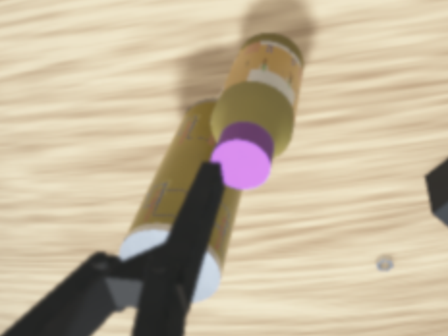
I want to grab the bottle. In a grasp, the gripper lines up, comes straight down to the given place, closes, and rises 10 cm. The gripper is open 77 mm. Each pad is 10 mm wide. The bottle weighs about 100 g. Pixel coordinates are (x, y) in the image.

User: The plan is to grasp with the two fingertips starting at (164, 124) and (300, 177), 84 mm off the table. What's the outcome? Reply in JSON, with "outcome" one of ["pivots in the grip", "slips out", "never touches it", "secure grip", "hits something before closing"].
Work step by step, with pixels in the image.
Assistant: Way in: clear.
The fingers overlap it by 29 mm from their tips.
They meet a corner or a slope.
That's too steep for friction to hold.
Answer: {"outcome": "slips out"}
